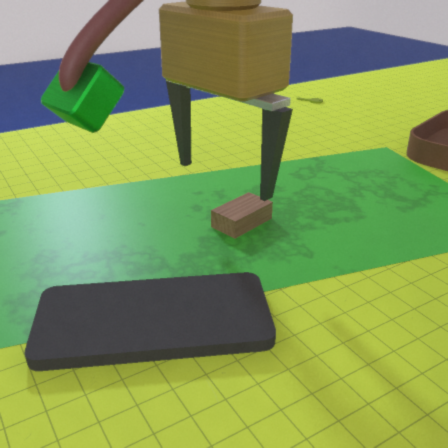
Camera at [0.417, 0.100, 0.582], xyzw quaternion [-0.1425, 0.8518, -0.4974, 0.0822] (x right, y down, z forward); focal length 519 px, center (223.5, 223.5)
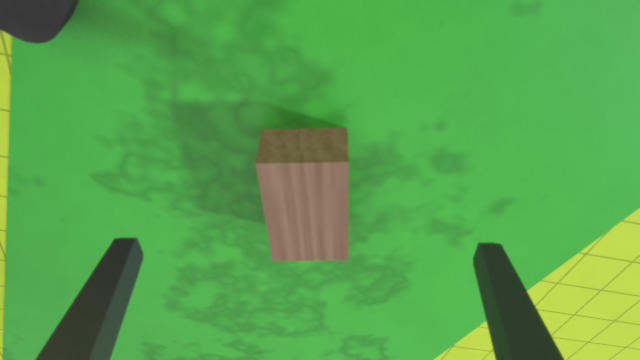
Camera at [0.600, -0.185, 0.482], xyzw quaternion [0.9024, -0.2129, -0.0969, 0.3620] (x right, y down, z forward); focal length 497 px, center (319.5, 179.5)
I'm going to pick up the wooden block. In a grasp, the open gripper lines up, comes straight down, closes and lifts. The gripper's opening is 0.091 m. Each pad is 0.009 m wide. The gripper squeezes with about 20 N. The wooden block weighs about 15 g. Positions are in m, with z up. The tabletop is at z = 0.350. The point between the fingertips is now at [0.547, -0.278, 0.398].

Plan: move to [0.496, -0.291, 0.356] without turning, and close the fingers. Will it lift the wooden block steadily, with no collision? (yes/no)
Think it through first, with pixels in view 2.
Open fingertips: [92, 214] and [328, 217]
Their height above the table: 0.006 m
Way in: a finger hits the wooden block at [340, 234].
Answer: no

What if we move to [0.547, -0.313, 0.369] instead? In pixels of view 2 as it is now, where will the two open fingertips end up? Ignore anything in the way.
[229, 237] and [484, 240]
